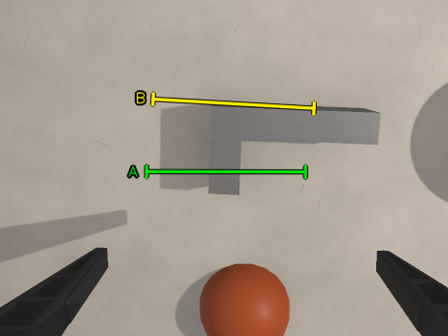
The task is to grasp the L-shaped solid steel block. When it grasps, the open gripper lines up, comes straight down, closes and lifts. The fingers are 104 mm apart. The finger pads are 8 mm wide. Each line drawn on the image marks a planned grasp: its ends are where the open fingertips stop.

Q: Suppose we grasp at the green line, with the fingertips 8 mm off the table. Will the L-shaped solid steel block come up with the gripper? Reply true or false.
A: true
